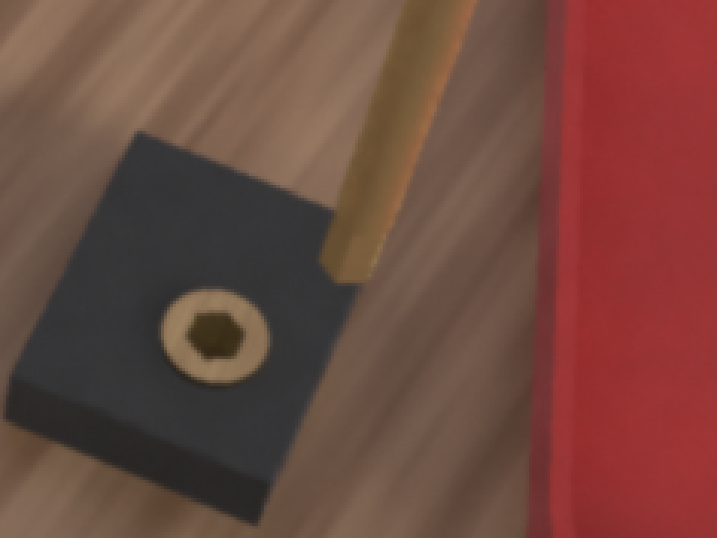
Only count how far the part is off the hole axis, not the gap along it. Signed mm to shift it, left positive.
11.8 mm
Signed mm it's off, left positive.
-11.8 mm
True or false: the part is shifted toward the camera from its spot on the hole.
True
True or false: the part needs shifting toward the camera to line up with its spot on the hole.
False
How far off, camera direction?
1.1 mm too close to the camera.
